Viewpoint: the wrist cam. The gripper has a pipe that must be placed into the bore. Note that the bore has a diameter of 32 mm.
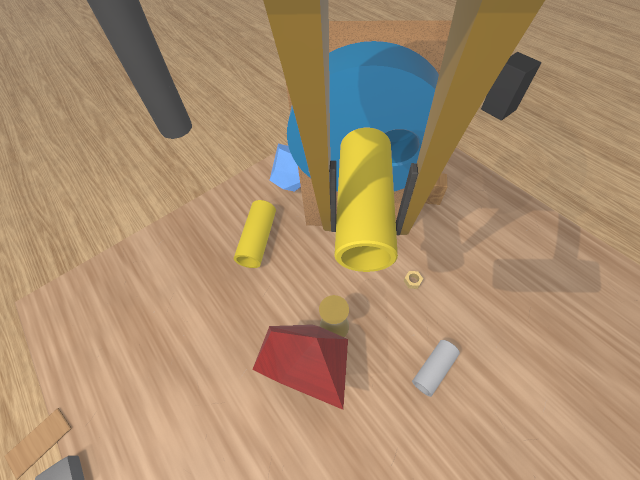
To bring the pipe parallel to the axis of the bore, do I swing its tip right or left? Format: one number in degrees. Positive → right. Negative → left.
+1

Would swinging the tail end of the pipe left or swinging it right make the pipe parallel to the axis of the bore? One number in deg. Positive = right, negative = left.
-1

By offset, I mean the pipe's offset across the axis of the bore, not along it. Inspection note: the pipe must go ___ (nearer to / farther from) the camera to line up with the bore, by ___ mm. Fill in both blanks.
Farther from, 39.8 mm

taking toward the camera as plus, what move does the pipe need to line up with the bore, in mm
-39.8 mm
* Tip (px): (365, 148)
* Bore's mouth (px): (396, 148)
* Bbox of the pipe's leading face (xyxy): [340, 127, 390, 165]
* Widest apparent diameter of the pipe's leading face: 50 px
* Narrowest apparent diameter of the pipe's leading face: 38 px
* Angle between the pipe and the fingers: 90°
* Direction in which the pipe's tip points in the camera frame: [0.07, -0.85, 0.52]
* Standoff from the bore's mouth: 0.0412 m
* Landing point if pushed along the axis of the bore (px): (366, 103)
